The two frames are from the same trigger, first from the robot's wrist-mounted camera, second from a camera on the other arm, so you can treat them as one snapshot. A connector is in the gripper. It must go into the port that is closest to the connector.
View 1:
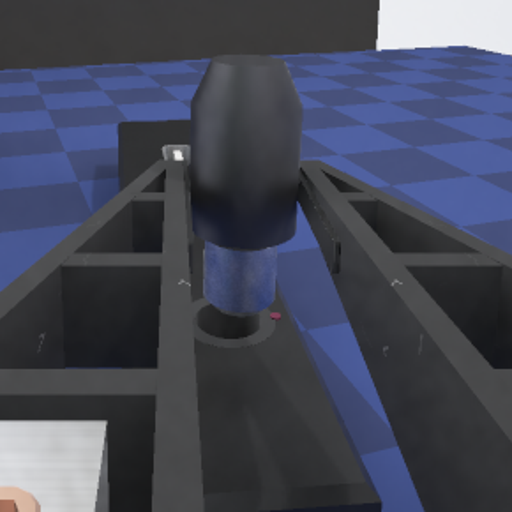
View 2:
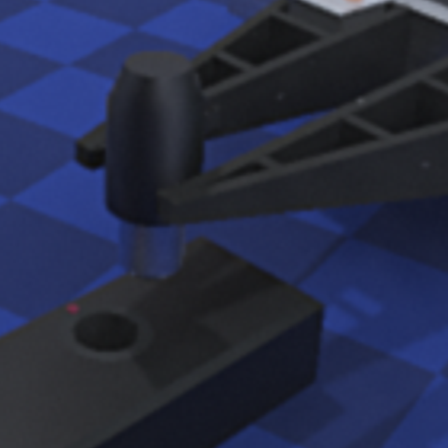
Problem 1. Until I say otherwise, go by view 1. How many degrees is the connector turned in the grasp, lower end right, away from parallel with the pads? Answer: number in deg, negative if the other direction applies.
-1
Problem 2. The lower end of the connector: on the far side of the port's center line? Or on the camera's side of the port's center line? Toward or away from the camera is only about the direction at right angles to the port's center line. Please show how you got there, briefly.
View 1: lower end at [238, 302], port at [228, 319]
View 2: lower end at [150, 267], port at [106, 332]
Let g be the gap along the axis, d the offset away from view 1's camera, and s the offset to the right in view 1
s ≈ 1.7 mm
In view 1 it looks 2.7 mm out along the axis: 0.85 g + 0.53 d = 2.7
In view 2 it looks 12.1 mm out along the axis: 0.81 g - 0.33 d + 0.48 s = 12.1
Solving: g = 9.7 mm, d = -10.4 mm
Final answer: Camera's side
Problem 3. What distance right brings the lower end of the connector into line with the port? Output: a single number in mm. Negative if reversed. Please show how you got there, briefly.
Lower end at [238, 302], port at [228, 319]
Gap along the axis ≈ 9.7 mm
Pushed straight in, it lands at [237, 354]
Its miss has a component of 9.5 px right
Scale that way ≈ 5.61 px/mm
Offset = 9.5 / 5.61 = 1.7 mm
Final answer: -1.7
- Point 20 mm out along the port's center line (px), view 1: [230, 219]
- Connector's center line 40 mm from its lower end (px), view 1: [247, 69]
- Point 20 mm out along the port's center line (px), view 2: [110, 238]
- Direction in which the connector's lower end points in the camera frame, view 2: [-0.02, 0.91, 0.40]
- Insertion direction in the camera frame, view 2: [-0.04, 0.91, 0.41]
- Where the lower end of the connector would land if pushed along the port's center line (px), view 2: [147, 311]
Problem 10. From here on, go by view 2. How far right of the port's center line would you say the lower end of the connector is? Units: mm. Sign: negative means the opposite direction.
7.4
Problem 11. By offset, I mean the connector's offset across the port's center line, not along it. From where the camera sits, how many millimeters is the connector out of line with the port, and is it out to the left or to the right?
7.4 mm, to the right
